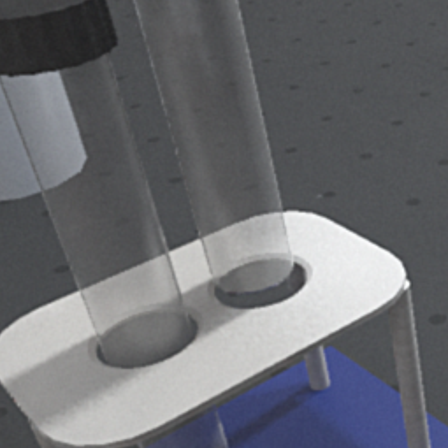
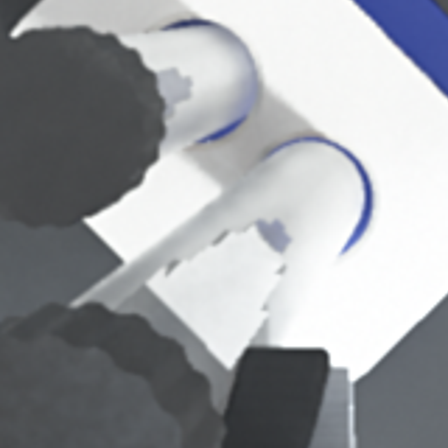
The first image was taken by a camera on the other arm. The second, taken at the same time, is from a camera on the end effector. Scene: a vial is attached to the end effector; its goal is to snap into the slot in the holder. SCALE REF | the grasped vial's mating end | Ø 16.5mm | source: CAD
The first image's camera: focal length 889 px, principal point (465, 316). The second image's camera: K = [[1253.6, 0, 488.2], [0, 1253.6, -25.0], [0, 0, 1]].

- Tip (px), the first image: (253, 273)
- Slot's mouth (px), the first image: (260, 279)
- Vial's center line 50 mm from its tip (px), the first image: (192, 26)
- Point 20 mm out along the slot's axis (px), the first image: (239, 191)
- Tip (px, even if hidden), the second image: (309, 195)
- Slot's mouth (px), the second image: (310, 201)
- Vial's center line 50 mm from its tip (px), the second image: (240, 271)
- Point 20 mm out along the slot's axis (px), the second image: (287, 226)
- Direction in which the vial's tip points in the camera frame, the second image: [0.01, 0.01, 1.00]
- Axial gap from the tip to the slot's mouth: 1.4 mm
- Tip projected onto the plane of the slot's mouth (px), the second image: (311, 193)
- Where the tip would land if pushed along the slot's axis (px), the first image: (255, 279)
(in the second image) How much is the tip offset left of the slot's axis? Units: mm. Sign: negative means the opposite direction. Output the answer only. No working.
-0.1
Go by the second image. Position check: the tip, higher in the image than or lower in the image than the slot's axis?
Higher
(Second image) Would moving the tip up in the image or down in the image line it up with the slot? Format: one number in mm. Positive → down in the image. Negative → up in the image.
1.1
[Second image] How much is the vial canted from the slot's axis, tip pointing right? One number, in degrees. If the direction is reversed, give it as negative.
0
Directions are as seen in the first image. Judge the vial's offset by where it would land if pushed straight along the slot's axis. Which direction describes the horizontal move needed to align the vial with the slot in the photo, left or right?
Right
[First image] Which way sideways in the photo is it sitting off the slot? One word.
left
